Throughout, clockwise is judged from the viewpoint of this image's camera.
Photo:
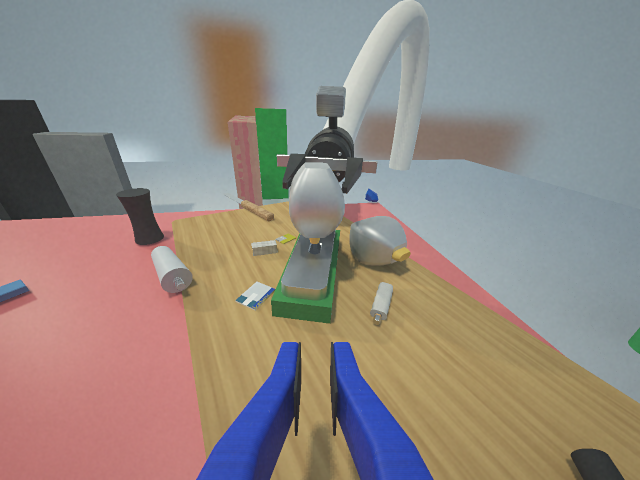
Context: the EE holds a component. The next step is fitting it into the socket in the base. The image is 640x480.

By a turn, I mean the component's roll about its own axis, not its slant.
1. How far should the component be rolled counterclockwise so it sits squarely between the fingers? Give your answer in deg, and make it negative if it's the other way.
-12
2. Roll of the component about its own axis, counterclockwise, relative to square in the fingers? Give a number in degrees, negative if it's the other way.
12
